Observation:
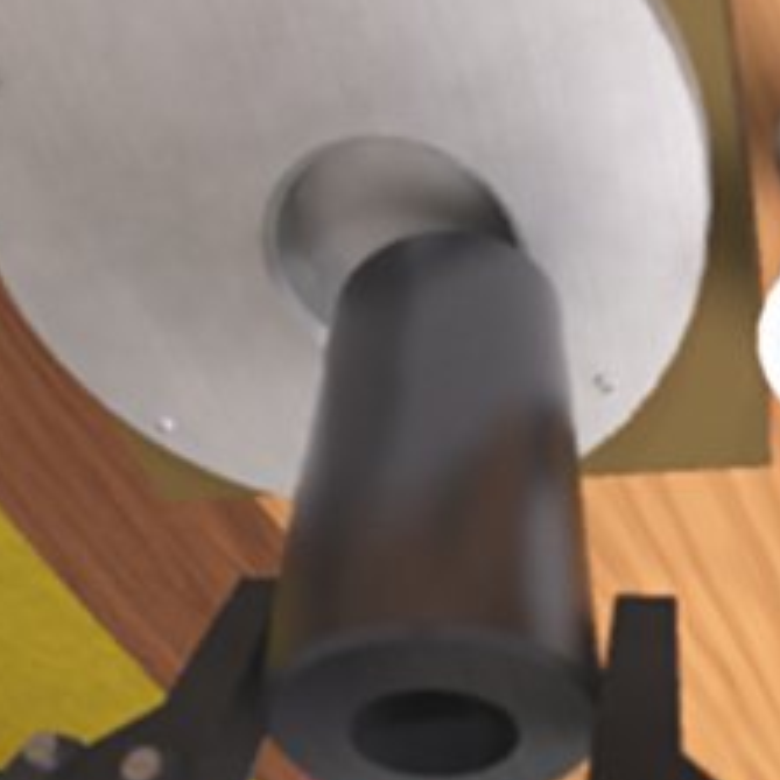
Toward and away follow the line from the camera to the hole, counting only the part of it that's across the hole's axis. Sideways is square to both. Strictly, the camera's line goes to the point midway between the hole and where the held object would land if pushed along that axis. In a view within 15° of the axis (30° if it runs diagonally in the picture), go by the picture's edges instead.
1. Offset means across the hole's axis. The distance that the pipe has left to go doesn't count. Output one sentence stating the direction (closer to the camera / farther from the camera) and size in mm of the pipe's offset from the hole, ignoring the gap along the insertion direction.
The pipe is 3.9 mm farther from the camera.

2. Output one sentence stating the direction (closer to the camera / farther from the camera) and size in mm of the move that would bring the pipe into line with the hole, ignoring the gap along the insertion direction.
Move it 3.9 mm closer to the camera.

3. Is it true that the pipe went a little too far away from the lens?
Yes

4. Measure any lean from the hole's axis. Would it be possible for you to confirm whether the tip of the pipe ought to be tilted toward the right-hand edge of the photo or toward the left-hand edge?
It ought to be tilted toward the right-hand edge.

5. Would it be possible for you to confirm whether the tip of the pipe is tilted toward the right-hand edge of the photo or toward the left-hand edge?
It is tilted toward the left-hand edge.

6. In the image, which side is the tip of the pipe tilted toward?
Left

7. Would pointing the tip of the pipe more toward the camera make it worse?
No

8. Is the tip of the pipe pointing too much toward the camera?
No

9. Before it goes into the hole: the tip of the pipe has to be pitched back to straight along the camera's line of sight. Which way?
Toward the lens

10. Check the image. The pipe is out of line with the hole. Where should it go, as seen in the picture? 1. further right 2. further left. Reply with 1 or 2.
2

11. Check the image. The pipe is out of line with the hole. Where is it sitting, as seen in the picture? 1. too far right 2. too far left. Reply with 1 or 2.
1
